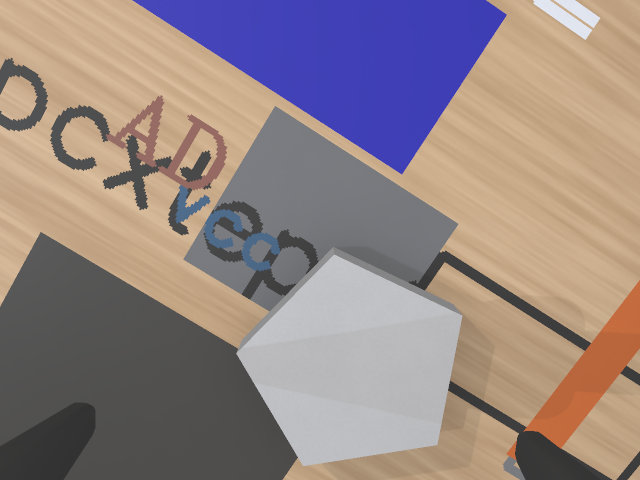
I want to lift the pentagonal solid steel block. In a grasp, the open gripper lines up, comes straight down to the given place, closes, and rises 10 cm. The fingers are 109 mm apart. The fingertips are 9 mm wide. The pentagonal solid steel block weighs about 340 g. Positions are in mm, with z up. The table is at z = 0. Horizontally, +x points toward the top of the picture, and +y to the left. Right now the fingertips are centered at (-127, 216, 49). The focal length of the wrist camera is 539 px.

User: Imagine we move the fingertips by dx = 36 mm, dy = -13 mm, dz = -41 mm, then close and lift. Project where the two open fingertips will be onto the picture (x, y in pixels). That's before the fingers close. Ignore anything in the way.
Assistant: (182, 251) and (519, 272)

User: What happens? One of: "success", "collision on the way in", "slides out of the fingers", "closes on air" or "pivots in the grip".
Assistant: slides out of the fingers
